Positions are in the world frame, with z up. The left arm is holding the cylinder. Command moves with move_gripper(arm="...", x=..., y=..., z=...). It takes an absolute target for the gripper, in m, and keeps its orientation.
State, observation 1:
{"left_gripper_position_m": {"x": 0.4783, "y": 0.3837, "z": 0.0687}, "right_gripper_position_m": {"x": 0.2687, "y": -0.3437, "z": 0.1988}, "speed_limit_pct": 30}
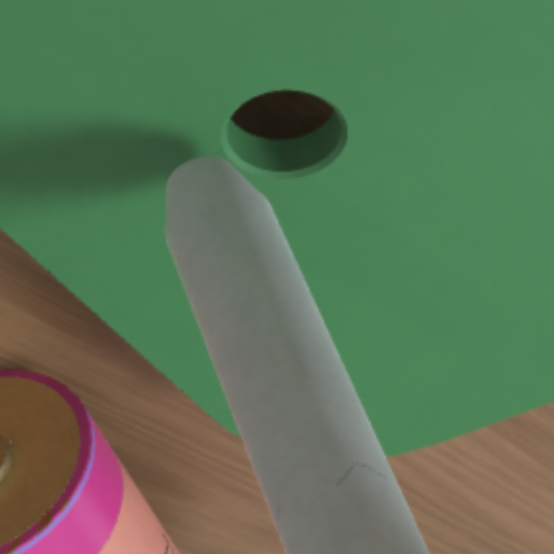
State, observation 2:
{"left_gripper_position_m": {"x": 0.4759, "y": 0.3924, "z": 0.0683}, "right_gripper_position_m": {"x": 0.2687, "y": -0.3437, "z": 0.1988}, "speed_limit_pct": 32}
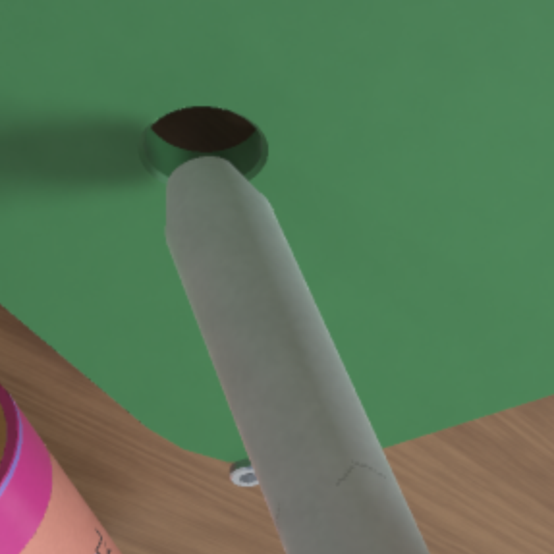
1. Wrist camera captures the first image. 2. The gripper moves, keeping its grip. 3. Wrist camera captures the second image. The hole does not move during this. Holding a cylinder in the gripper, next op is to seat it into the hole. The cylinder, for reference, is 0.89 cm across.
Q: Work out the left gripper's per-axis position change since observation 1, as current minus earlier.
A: {"x": -0.0024, "y": 0.0087, "z": -0.0004}

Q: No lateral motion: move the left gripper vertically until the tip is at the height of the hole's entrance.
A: move_gripper(arm="left", x=0.4759, y=0.3924, z=0.0646)

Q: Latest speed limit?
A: 32%

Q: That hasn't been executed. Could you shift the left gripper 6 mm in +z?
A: move_gripper(arm="left", x=0.4759, y=0.3924, z=0.0743)
